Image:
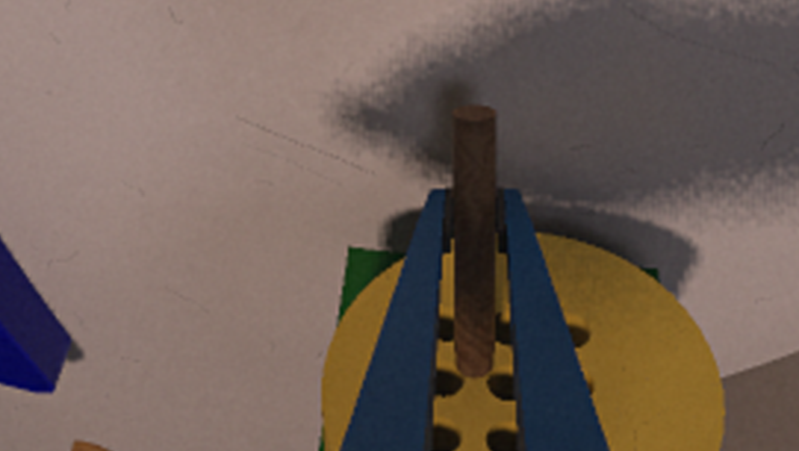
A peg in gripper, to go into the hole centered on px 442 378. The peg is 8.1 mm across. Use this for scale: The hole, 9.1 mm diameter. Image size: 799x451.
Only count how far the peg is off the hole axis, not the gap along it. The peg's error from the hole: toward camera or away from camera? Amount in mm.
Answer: Away from camera, 1.3 mm.
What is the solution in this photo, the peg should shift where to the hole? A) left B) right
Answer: A
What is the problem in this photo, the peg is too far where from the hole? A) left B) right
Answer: B
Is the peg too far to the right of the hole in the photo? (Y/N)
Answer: Y
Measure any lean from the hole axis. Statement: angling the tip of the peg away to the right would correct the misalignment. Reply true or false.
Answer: false
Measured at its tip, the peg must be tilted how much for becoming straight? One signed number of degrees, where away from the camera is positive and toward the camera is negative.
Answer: +26°
